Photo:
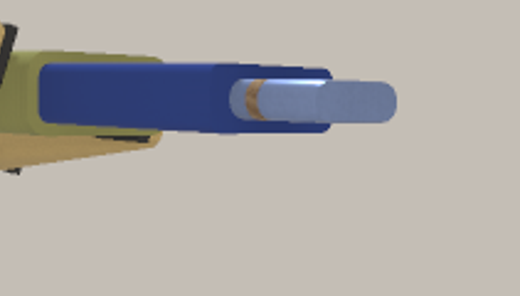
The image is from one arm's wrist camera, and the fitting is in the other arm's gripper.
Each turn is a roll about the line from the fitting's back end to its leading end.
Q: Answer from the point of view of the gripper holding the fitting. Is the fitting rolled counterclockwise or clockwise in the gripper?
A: clockwise
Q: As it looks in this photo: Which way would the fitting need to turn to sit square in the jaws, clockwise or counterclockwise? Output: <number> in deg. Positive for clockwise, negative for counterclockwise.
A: 17
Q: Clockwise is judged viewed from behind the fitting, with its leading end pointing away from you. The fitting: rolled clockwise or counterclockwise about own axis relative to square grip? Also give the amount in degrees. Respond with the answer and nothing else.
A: clockwise, 17 deg
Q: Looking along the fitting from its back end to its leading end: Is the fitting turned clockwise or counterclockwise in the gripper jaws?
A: clockwise
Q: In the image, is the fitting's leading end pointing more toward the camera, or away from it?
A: toward
